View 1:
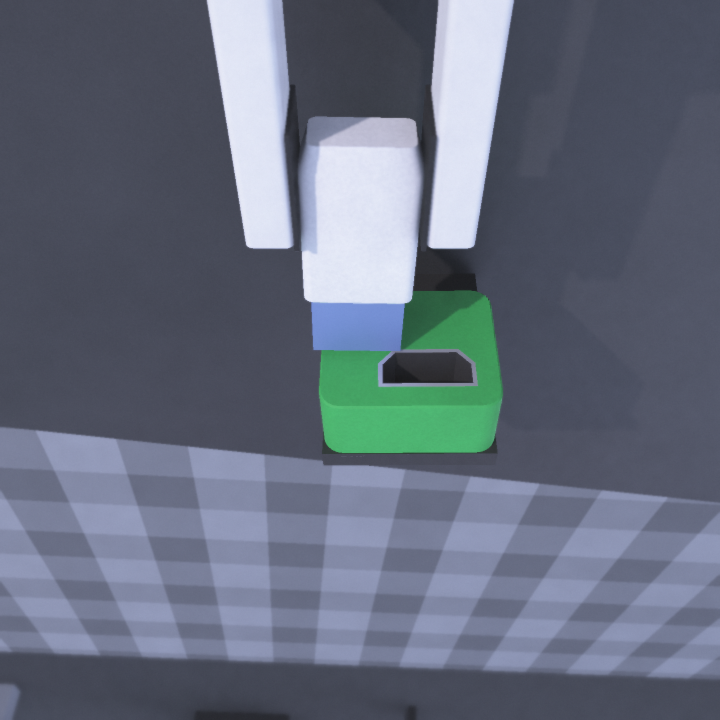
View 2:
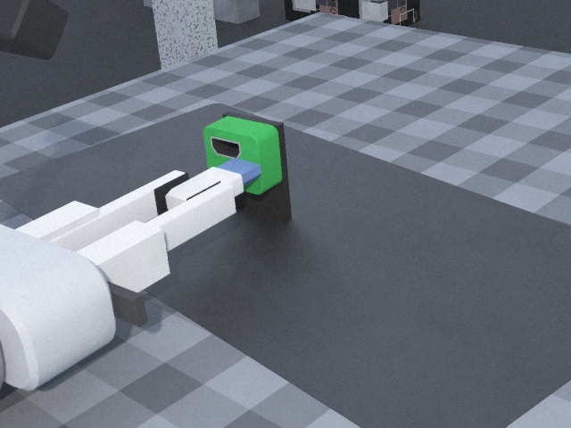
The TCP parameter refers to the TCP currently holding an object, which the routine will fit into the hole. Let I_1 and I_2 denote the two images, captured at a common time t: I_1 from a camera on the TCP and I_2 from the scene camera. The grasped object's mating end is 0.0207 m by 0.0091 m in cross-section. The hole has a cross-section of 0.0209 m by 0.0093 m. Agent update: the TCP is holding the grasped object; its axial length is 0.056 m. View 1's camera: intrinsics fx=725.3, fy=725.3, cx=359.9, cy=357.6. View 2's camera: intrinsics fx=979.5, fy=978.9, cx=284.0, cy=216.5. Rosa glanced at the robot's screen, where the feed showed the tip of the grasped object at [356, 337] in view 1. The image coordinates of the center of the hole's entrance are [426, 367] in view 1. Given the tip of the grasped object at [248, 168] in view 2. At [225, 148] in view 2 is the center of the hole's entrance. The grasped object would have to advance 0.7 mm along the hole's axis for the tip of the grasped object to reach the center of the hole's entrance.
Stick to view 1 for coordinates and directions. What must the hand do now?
Swing the object's rear end 3 degrees to the left, pivoting on its tip. Move the object 17 mm to the right and 9 mm nearer to the camera. Then push it straight in.
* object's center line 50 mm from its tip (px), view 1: [361, 159]
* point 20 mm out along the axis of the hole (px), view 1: [430, 308]
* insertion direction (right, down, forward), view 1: [0.03, 0.64, 0.77]
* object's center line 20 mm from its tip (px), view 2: [224, 181]
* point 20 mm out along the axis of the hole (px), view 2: [203, 160]
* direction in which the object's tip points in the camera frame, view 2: [0.65, -0.40, 0.65]
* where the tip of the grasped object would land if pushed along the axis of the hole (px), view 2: [249, 167]
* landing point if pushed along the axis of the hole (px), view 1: [356, 339]
